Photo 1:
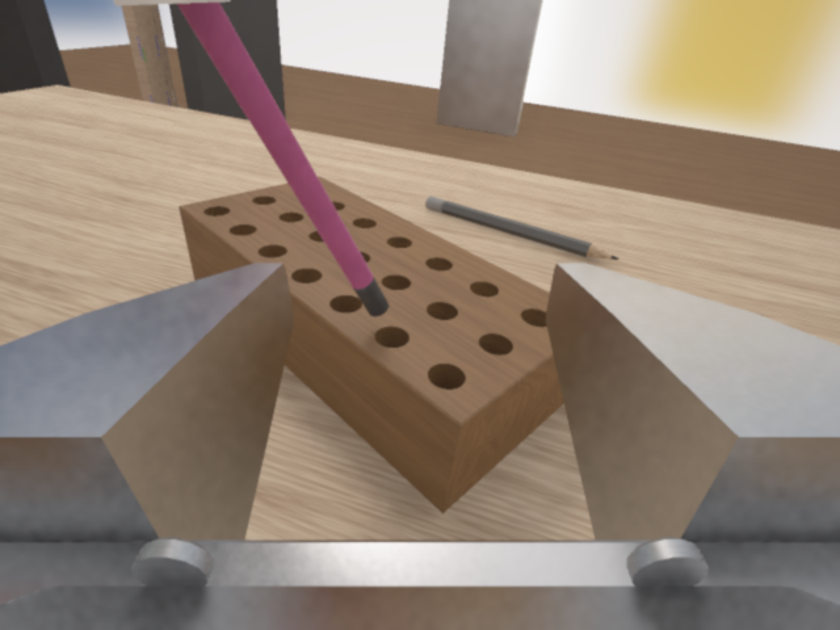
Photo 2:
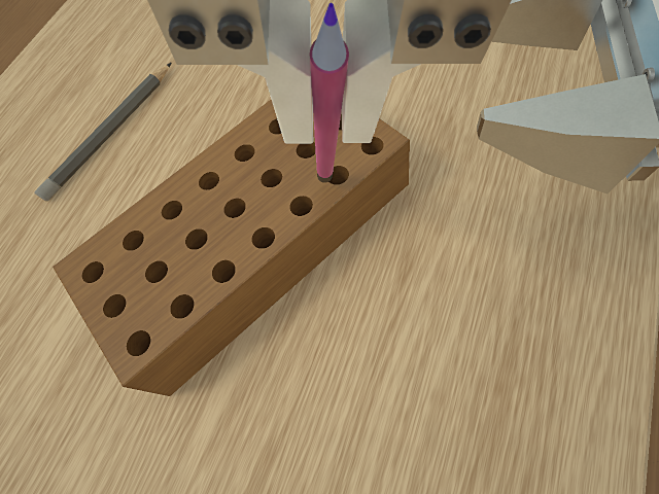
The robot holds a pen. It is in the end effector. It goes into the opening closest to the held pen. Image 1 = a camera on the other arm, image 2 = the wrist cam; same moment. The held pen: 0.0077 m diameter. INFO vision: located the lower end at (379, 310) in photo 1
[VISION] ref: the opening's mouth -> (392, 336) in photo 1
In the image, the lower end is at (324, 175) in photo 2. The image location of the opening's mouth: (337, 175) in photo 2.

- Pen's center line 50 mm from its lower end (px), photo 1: (308, 189)
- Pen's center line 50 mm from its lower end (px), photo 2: (325, 152)
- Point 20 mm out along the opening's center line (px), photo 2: (331, 151)
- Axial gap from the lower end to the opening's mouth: 7.1 mm
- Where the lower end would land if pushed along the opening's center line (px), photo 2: (326, 183)
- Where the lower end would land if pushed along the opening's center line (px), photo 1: (379, 326)
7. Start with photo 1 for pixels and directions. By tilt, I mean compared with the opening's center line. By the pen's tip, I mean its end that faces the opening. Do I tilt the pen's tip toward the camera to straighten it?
Yes.
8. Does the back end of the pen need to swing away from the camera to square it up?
Yes
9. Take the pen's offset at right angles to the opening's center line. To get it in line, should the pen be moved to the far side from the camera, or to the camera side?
To the camera side, 5.6 mm.
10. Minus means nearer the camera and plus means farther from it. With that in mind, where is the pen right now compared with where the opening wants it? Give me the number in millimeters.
+5.6 mm
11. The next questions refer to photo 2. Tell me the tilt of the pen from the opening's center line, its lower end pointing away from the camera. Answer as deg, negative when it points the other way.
26
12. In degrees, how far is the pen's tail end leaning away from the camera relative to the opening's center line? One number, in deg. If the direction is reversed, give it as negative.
-26
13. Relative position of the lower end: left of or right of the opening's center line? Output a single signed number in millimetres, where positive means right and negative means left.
-6.5
